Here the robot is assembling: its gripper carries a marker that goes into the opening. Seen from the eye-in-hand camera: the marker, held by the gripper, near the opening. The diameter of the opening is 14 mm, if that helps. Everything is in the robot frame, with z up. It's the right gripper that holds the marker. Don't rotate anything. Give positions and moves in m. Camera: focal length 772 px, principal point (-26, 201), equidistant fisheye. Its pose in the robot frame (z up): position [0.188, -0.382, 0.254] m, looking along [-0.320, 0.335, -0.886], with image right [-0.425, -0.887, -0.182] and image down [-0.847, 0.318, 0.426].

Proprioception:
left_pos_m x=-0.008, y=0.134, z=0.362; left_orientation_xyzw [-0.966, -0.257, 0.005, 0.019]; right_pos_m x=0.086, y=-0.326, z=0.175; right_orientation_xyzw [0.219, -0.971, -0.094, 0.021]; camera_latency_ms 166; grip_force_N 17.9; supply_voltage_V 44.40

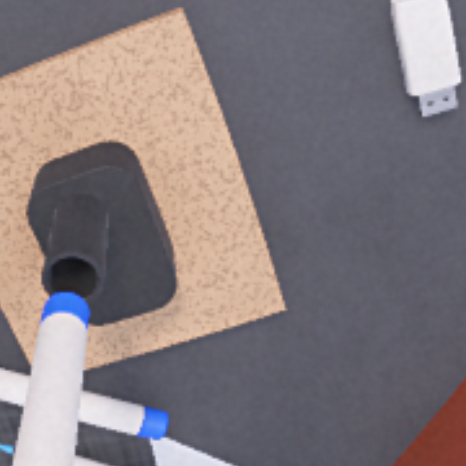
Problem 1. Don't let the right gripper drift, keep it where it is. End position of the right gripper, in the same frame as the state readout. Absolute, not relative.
x=0.086, y=-0.326, z=0.175

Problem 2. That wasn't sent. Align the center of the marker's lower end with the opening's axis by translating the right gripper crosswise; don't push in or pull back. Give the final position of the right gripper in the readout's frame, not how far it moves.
x=0.090, y=-0.329, z=0.175
